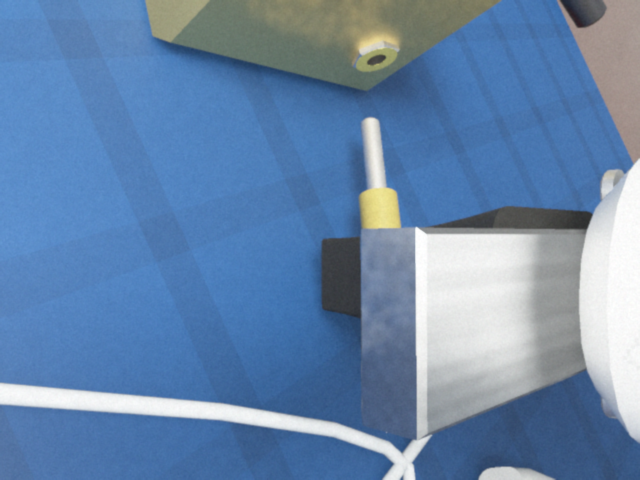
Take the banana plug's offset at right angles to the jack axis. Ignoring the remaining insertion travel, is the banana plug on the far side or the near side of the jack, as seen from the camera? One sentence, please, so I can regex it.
It is on the far side.

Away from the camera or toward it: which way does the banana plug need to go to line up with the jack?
toward

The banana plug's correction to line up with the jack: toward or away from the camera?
Toward

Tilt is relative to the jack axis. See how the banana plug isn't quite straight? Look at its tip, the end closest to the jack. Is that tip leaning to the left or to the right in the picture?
Right

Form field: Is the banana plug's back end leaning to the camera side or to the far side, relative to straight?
The back end leans 12° to the camera side.

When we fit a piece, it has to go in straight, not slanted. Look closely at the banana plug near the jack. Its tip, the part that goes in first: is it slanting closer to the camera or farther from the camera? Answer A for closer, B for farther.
B

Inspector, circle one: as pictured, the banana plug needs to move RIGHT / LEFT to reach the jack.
Right

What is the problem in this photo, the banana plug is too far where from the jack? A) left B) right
A
